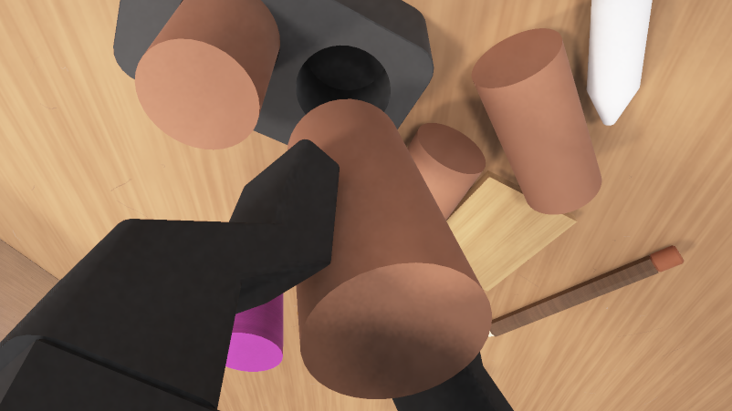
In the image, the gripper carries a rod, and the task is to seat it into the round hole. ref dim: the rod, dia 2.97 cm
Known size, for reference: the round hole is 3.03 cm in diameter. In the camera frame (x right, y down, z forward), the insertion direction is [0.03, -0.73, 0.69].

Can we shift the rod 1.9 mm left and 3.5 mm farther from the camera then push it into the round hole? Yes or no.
No. Tilt the rod's rear end 9 deg left and 11 deg farther from the camera, pivoting on its tip. Then make that move, and guide it straight in.
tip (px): [344, 155]
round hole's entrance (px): [343, 92]
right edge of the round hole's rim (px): [390, 96]
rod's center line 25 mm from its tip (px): [359, 206]
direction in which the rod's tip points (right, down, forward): [-0.14, -0.59, 0.80]
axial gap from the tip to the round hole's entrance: 38.1 mm
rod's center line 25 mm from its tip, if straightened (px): [339, 222]
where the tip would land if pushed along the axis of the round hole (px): [350, 82]
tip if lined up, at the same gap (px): [336, 165]
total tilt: 14 deg
